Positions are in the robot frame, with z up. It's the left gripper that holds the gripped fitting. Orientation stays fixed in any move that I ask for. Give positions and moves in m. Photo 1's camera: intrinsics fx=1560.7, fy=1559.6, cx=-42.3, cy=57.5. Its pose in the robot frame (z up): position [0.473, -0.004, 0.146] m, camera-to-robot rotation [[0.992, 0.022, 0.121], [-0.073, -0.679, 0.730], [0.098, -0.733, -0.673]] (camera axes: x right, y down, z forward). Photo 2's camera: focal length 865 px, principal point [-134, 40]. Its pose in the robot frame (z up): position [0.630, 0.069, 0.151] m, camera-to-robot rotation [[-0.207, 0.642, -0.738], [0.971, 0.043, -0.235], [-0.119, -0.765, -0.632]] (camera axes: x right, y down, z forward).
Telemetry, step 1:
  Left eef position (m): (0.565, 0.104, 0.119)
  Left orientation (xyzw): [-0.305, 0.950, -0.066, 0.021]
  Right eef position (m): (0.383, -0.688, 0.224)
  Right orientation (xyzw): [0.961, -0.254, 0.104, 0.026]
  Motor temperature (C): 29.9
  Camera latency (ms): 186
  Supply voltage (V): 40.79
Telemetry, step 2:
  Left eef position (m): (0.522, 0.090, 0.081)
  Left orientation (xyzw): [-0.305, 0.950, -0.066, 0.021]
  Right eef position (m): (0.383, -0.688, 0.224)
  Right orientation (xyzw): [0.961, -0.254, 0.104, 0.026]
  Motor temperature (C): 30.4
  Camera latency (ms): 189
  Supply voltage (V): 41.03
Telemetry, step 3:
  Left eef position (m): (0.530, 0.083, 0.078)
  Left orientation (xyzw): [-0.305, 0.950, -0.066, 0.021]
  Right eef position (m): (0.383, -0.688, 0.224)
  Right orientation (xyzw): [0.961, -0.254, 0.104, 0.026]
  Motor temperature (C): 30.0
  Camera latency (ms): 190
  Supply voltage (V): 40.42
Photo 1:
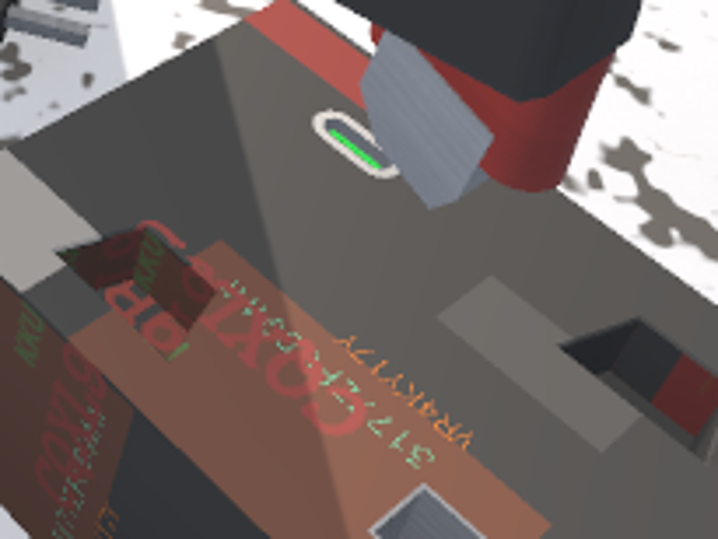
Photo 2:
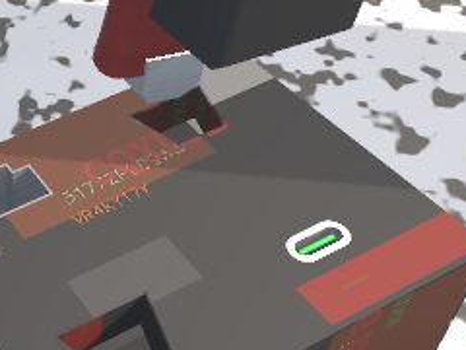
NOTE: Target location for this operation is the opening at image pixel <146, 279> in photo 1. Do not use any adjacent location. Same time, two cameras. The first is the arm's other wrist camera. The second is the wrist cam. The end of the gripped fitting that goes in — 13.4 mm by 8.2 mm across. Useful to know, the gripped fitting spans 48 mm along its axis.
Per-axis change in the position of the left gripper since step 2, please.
(0.008, -0.007, -0.003)
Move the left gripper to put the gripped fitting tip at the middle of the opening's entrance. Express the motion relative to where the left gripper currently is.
(-0.018, 0.007, -0.023)
